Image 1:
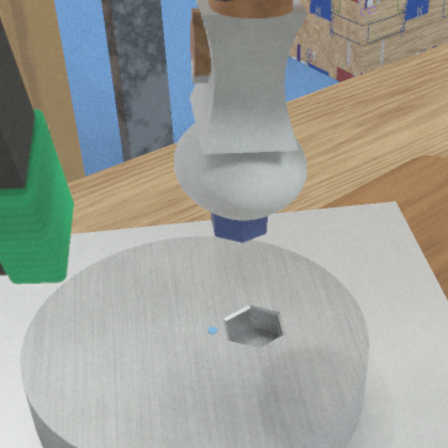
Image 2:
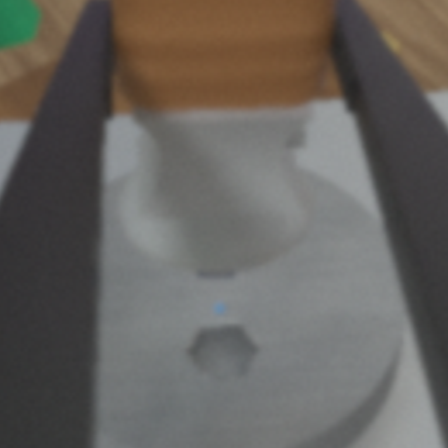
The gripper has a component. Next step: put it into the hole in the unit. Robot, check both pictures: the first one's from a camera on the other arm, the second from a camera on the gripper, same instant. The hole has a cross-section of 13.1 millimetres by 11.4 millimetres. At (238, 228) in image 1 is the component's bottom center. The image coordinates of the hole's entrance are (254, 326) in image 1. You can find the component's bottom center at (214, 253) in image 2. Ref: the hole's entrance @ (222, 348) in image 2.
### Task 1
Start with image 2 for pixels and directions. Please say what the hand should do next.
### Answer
Tilt the component's top 4° left and 4° to the far side, pivoting on its bottom. Shift the component 2.5 mm to the near side. Then push it straight in.
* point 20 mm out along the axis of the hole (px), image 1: (252, 250)
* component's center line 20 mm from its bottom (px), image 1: (240, 131)
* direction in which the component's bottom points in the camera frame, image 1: [-0.03, 0.81, 0.58]
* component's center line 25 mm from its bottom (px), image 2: (218, 161)
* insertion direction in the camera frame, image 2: [0.04, 0.77, 0.64]
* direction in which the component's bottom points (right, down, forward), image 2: [-0.03, 0.73, 0.68]
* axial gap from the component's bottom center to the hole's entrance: 25.5 mm
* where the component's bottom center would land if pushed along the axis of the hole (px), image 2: (221, 337)
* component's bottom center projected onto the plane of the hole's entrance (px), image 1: (242, 327)
